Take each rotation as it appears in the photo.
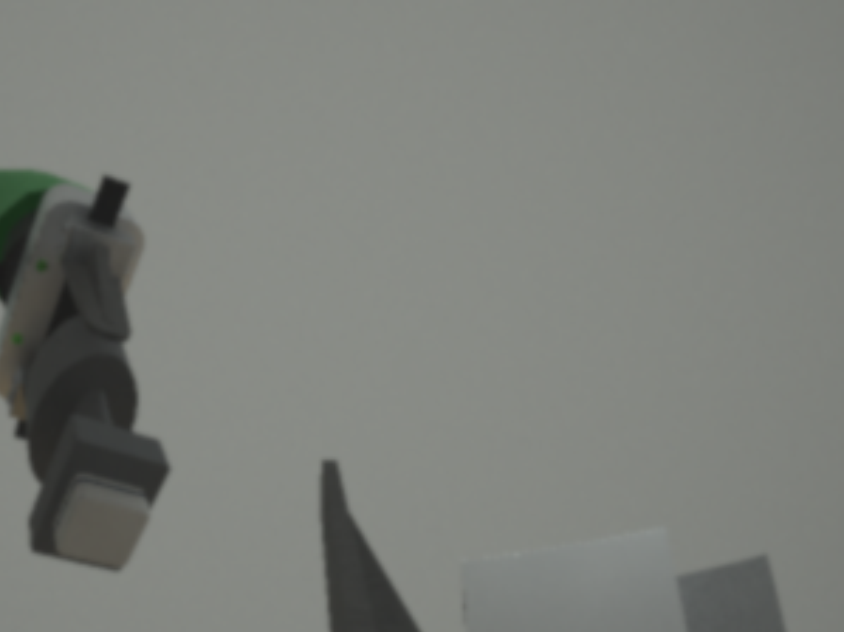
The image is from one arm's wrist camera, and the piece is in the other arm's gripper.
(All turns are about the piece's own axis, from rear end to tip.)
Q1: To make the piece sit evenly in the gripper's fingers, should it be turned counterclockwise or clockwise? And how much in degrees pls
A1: 3.4 degrees counterclockwise
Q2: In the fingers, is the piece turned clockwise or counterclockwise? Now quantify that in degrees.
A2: 3.4 degrees clockwise
